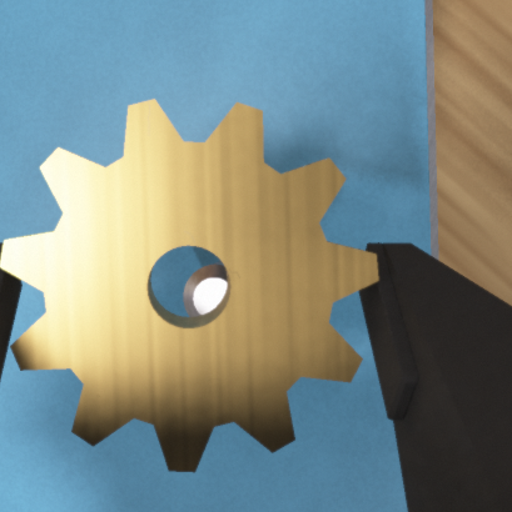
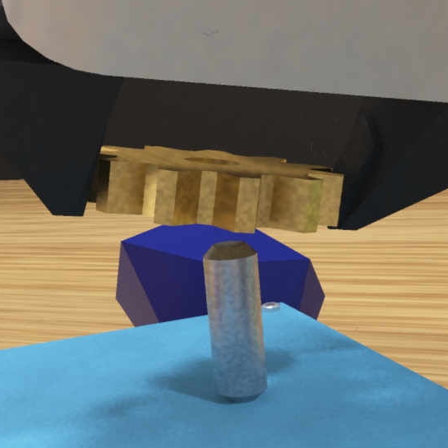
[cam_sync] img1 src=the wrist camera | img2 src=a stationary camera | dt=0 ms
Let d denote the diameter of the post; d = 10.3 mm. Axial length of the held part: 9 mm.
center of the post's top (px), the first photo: (214, 299)
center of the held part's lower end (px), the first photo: (189, 279)
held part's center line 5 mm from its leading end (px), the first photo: (189, 283)
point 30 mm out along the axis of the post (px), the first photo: (172, 325)
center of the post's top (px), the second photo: (228, 244)
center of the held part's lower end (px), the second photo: (207, 209)
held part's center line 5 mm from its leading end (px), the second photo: (210, 183)
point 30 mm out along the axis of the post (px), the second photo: (215, 84)
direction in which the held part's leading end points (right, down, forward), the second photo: [-0.08, 0.97, 0.23]
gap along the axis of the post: 6.6 mm
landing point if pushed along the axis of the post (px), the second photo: (210, 243)
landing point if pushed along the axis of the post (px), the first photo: (197, 276)

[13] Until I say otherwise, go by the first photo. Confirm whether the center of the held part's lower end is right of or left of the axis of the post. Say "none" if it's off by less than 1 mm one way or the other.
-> left

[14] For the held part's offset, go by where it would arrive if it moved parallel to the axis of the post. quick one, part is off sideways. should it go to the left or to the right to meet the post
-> to the right

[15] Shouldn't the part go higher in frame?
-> No

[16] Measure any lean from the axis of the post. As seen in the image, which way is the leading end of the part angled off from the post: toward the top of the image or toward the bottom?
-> top

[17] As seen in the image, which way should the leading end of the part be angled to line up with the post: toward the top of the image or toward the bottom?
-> bottom

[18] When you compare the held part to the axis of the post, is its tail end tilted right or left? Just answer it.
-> right

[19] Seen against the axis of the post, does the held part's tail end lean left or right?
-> right
